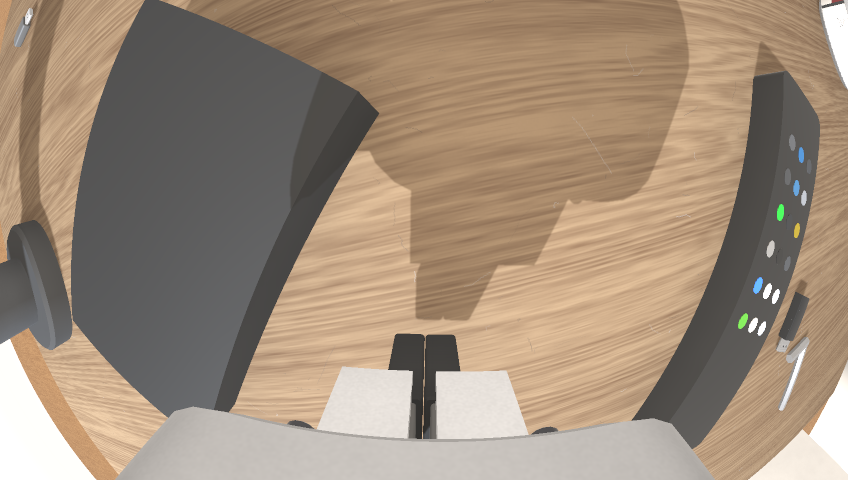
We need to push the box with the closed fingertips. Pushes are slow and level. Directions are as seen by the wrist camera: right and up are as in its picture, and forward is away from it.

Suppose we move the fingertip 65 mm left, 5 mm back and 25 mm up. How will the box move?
It slides along with almost no turn.

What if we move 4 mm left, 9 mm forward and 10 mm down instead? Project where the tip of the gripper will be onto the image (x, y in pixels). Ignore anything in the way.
(411, 373)

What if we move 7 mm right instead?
(447, 357)

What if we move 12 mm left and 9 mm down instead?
(386, 381)

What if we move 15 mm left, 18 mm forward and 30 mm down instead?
(384, 412)

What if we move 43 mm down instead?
(424, 466)

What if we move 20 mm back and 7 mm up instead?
(424, 360)
